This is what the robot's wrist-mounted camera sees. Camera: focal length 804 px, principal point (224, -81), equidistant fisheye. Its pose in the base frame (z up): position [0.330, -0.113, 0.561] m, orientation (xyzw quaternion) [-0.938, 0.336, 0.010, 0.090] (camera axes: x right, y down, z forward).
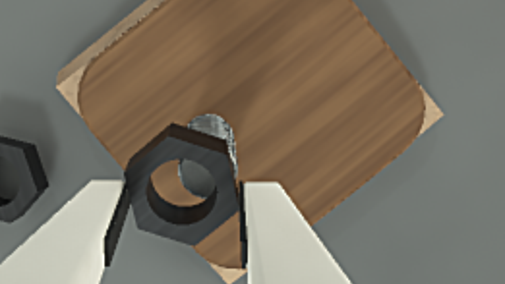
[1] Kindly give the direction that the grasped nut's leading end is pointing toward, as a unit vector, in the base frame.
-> [0.04, 0.18, -0.98]
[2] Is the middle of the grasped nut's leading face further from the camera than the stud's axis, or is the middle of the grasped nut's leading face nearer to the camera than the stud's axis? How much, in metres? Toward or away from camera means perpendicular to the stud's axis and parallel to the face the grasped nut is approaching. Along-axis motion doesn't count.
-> further, 0.0005 m
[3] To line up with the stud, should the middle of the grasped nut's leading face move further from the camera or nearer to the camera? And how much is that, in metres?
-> nearer, 0.0005 m
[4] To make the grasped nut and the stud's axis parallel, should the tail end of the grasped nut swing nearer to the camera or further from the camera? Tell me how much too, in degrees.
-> nearer, 3 degrees
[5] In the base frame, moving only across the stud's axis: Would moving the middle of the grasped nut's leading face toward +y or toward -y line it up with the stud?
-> -y
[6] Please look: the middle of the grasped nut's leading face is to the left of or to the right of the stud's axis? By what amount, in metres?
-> left, 0.0046 m
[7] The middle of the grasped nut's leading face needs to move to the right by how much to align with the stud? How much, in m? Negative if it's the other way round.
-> 0.0046
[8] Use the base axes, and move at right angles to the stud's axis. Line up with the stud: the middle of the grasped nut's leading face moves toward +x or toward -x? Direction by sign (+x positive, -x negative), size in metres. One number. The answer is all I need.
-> 0.0037
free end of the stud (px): (208, 171)
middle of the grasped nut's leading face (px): (184, 175)
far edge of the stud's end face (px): (206, 199)
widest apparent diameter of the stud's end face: 58 px
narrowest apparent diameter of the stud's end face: 55 px
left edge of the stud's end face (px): (178, 170)
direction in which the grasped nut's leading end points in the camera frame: [0.00, 0.00, 1.00]
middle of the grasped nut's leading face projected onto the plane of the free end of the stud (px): (184, 172)
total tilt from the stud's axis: 3 degrees
